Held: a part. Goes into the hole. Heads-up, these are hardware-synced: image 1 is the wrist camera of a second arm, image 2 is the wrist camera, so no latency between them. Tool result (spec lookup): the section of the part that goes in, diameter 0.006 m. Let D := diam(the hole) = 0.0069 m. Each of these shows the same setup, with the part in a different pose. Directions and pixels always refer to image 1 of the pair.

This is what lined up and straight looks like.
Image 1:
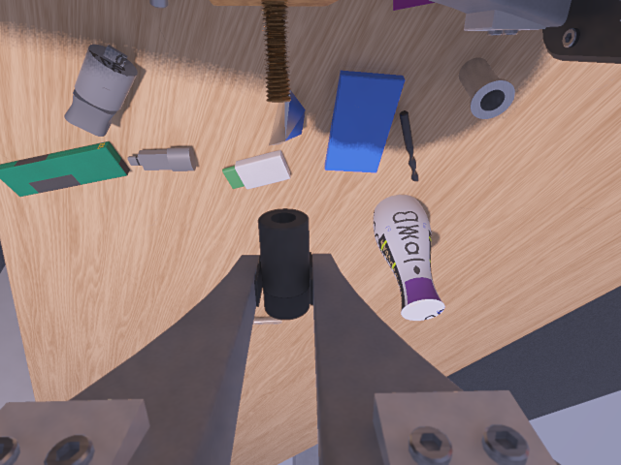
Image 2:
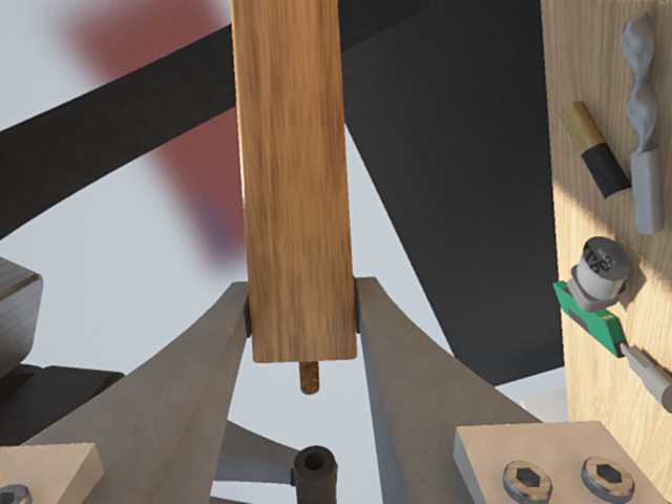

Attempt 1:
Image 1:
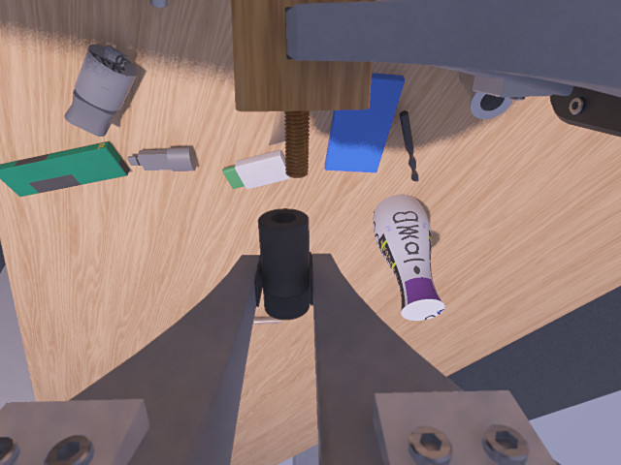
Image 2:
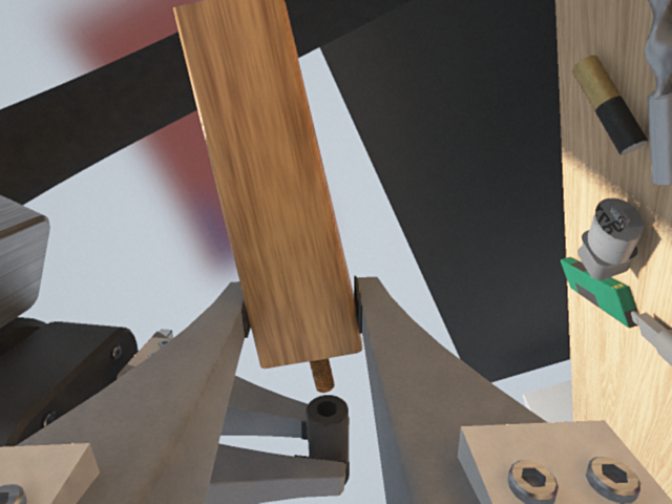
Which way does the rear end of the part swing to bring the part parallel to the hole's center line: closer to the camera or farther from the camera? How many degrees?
Farther, 9°
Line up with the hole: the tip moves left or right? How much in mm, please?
Left, 3.9 mm
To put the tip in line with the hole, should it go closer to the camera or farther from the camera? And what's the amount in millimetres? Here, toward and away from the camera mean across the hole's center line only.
Closer, 0.2 mm
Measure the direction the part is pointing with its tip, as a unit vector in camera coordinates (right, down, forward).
[-0.02, 0.82, 0.57]

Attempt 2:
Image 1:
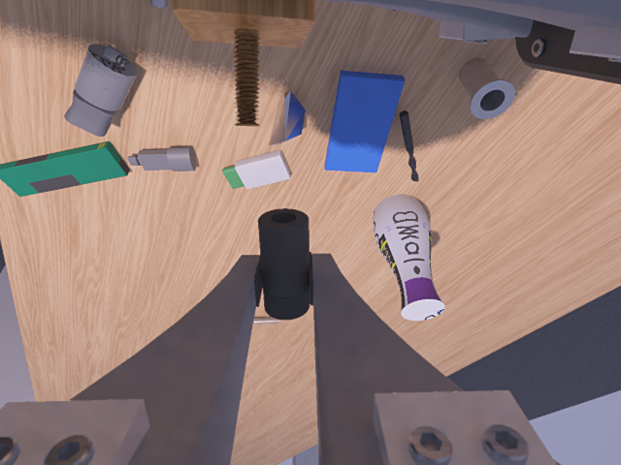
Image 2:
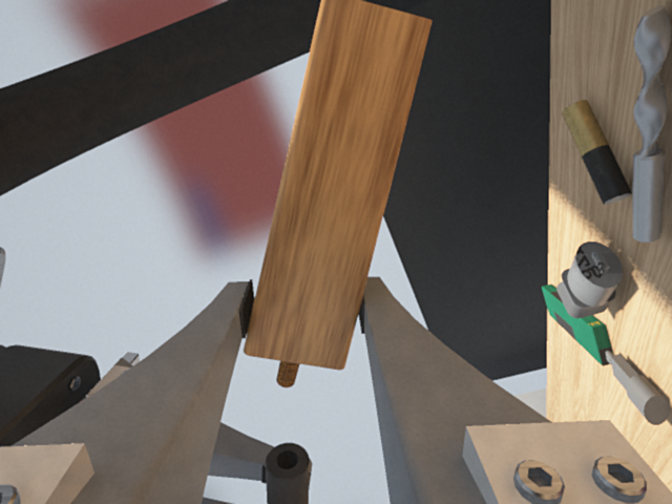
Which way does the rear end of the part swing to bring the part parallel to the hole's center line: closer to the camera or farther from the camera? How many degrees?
Closer, 11°
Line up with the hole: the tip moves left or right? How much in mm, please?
Right, 7.7 mm
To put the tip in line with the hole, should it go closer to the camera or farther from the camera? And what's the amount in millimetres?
Farther, 1.1 mm
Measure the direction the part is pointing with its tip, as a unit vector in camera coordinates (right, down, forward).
[-0.04, 0.96, 0.26]

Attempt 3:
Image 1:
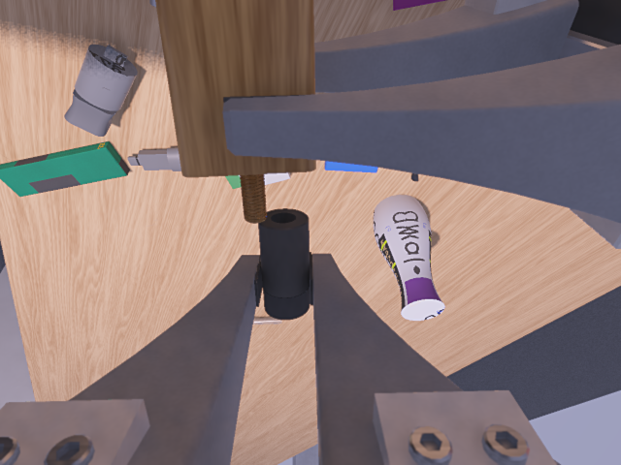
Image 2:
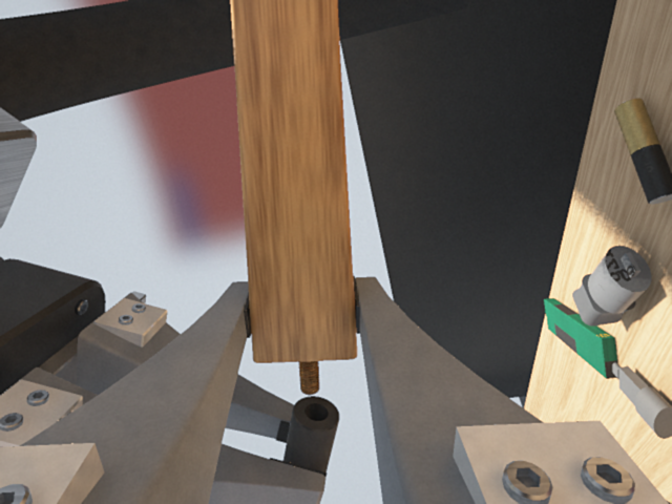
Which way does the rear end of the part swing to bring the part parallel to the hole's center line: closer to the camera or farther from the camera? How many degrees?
Farther, 12°
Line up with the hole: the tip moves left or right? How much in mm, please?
Right, 7.3 mm
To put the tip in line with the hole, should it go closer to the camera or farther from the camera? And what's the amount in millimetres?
Farther, 2.5 mm
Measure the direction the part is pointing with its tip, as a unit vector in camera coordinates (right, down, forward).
[-0.02, 0.78, 0.62]

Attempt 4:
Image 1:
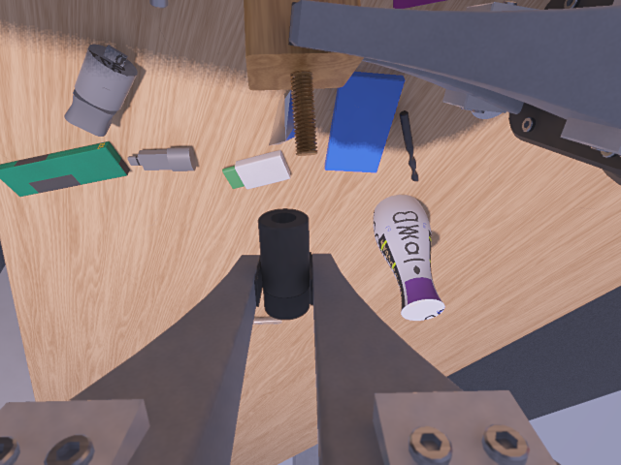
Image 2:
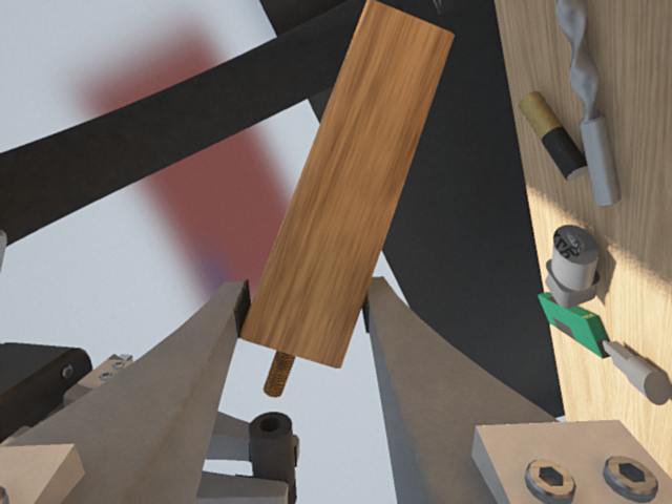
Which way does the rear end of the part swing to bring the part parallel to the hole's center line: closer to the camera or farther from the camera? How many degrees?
Closer, 21°
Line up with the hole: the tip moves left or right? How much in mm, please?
Left, 6.6 mm
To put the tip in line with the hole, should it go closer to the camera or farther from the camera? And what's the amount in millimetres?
Closer, 3.2 mm
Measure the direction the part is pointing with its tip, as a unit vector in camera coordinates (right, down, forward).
[0.07, 0.99, 0.09]
